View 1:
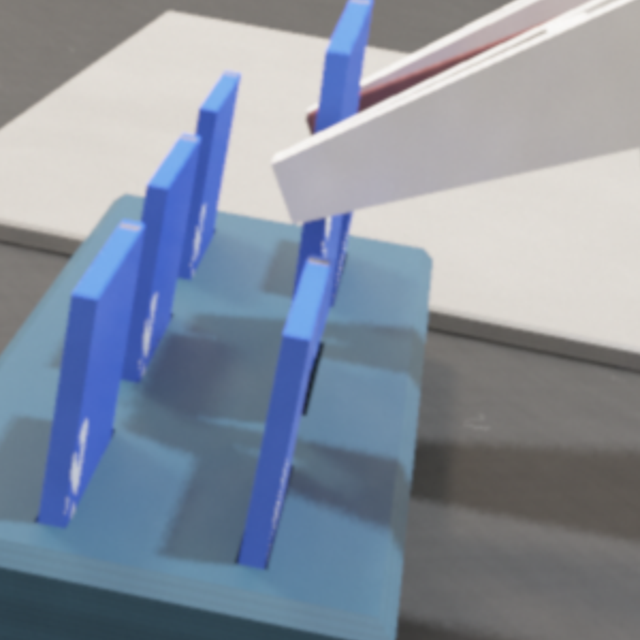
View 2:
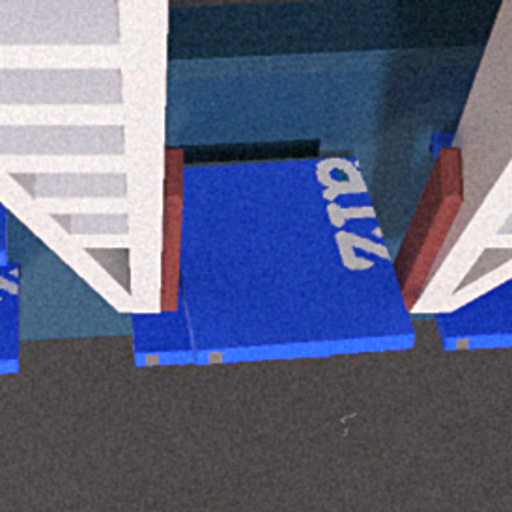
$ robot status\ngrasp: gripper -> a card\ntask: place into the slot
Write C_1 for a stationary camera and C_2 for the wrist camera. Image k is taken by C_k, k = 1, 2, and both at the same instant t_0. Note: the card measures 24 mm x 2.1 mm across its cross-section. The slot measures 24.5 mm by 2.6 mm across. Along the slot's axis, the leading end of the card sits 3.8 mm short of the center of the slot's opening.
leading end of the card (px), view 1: (305,351)
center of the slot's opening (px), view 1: (303,374)
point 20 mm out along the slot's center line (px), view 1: (342,180)
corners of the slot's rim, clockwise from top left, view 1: (300,337), (324,342), (306,416), (279,410)
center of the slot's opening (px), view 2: (220,152)
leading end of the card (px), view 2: (258,169)
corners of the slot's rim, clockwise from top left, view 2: (121,148), (320,138), (319,157), (121,166)
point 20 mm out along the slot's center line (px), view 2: (236,251)
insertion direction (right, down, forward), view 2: [-0.06, -0.74, 0.67]
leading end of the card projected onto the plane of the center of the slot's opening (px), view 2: (254,152)
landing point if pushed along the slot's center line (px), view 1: (298,387)
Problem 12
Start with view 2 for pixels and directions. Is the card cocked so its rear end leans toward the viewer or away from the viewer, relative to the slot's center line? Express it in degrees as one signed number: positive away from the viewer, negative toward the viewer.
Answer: +4
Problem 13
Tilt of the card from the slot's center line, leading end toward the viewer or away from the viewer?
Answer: toward
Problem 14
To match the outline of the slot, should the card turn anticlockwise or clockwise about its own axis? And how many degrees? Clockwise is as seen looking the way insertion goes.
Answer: anticlockwise, 1 deg
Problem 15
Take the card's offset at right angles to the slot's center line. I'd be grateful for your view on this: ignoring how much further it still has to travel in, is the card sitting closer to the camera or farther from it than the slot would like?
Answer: farther
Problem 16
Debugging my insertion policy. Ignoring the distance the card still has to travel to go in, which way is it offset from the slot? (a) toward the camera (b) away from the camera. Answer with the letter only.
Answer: b
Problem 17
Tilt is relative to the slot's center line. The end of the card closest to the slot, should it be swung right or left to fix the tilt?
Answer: It should be swung right.
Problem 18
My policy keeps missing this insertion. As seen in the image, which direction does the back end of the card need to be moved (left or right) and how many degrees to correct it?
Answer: Left, 3 degrees
